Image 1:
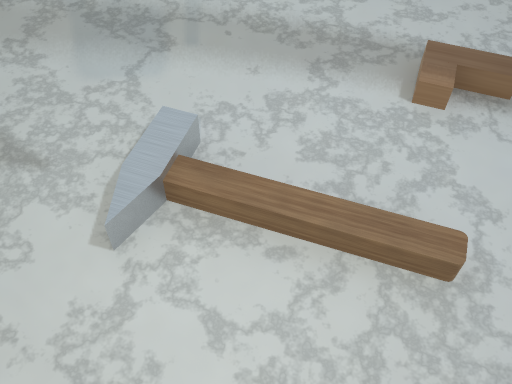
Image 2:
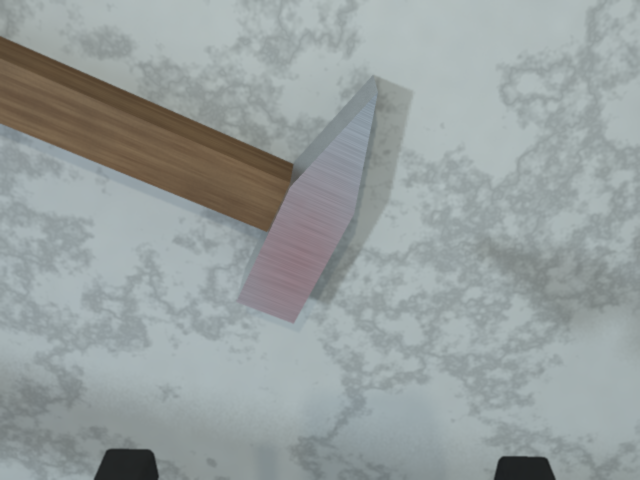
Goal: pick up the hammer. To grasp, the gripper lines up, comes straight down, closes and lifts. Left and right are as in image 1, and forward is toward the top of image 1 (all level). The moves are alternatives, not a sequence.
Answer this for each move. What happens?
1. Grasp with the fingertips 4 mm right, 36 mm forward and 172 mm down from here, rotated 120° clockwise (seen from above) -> A finger hits the hammer on the way in.
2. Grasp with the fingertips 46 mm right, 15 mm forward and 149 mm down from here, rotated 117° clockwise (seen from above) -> The fingers miss it, and close on air.
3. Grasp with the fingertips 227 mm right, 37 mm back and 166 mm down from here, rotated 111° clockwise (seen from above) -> It slips out as the fingers close.
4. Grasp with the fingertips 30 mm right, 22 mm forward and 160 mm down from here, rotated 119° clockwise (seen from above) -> It's held firmly, and lifts cleanly.
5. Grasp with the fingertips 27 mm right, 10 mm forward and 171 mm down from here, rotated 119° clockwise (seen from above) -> It's held firmly, and lifts cleanly.
